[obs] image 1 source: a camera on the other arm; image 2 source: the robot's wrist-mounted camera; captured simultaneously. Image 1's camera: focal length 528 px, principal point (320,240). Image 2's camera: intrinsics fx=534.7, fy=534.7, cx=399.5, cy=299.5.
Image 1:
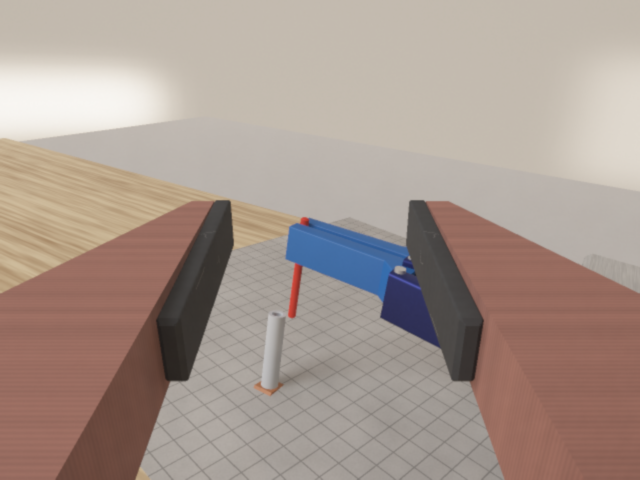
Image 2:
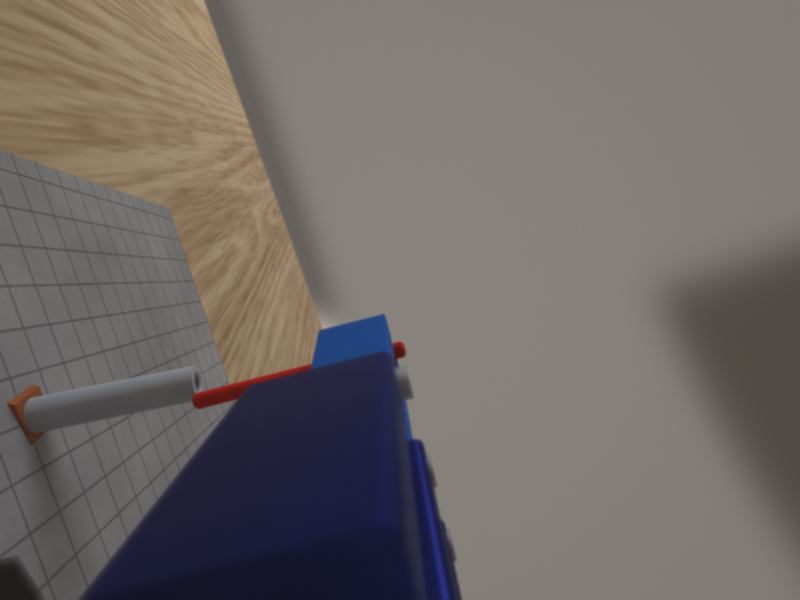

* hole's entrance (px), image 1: (277,313)
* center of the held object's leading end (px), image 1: (291,317)
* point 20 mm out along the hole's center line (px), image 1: (281,277)
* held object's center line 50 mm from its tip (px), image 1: (304,226)
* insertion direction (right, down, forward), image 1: [-0.12, 0.96, 0.26]
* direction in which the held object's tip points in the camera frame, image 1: [-0.14, 0.92, 0.36]
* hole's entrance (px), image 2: (198,382)
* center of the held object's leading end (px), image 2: (194,401)
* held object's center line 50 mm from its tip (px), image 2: (387,353)
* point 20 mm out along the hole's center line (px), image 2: (273,367)
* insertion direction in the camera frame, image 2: [-0.98, 0.19, -0.08]
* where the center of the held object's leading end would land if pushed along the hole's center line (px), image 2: (193,402)
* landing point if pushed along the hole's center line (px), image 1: (291,317)

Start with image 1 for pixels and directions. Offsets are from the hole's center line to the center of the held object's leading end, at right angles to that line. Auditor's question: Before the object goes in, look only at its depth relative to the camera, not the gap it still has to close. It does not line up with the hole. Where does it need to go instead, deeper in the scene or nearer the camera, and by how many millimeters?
Deeper in the scene, 2.7 mm

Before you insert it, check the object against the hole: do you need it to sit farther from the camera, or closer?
Farther

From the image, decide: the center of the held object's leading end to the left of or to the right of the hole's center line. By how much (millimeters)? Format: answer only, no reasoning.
right, 7.5 mm

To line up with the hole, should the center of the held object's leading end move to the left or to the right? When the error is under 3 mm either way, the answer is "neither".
left

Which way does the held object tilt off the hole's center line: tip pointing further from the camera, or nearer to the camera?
further

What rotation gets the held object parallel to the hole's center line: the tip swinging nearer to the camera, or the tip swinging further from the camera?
nearer

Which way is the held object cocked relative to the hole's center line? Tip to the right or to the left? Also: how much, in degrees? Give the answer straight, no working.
left, 1°
